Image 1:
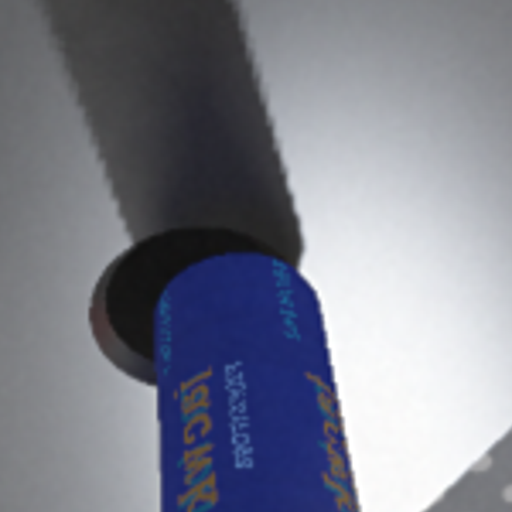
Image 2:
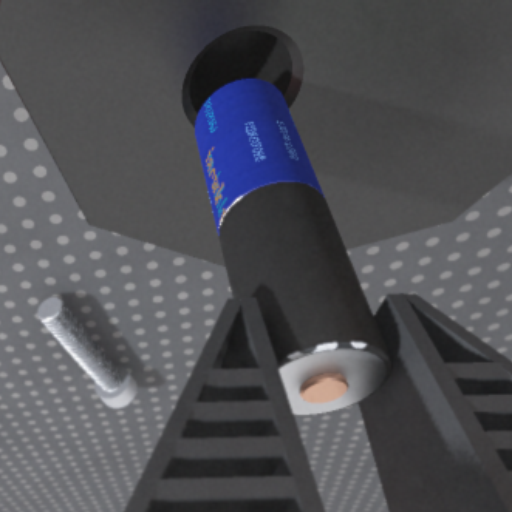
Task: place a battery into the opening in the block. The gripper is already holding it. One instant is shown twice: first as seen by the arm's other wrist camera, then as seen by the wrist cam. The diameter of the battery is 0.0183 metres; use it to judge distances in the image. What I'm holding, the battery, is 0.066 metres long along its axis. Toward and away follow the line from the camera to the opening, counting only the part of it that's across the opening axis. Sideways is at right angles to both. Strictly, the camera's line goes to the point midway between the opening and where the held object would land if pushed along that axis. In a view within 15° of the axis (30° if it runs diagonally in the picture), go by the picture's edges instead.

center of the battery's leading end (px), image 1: [238, 317]
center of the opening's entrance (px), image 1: [195, 311]
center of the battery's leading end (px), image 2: [239, 121]
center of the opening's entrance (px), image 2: [241, 87]
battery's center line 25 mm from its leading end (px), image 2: [264, 200]
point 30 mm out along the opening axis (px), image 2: [268, 184]
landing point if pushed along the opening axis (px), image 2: [236, 111]
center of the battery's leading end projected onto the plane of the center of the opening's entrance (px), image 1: [234, 290]

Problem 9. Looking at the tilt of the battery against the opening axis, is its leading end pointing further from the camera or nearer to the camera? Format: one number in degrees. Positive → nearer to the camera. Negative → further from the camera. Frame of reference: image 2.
-0.8

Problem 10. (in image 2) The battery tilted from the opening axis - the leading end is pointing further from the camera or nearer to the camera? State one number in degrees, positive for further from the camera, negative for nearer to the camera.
0.8

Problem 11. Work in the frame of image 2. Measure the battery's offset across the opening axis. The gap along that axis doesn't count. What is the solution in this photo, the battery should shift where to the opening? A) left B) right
B

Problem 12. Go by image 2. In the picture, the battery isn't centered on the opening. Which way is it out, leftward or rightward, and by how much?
Leftward, 2 mm

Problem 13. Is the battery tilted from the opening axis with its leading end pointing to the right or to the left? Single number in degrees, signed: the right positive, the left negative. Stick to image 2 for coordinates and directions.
-1.4

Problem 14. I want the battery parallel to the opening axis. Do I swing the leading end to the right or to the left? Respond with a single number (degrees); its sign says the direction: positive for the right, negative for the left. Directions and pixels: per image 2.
1.4

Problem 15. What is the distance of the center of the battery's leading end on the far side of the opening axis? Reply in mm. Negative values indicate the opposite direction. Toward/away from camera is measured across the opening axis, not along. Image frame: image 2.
5

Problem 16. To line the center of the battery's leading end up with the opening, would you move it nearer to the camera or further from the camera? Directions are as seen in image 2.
nearer
